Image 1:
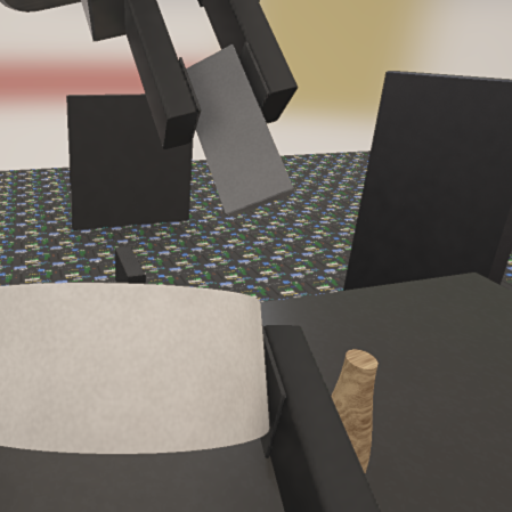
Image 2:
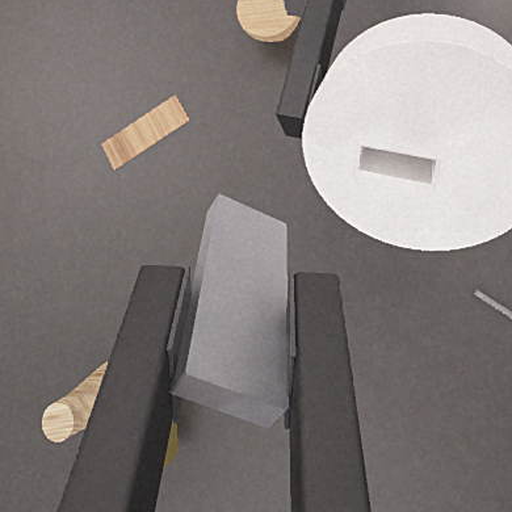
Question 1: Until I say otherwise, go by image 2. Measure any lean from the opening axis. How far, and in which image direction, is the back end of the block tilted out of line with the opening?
16.2° to the right
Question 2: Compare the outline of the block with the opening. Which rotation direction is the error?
Clockwise
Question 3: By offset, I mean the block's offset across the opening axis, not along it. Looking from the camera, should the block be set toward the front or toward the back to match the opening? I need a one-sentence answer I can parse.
It should be set toward the front.
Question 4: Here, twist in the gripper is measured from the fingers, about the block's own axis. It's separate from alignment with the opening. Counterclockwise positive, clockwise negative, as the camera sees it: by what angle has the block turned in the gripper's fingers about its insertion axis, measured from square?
-26.5°
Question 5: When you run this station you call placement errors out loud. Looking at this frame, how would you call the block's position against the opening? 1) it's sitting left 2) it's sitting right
1
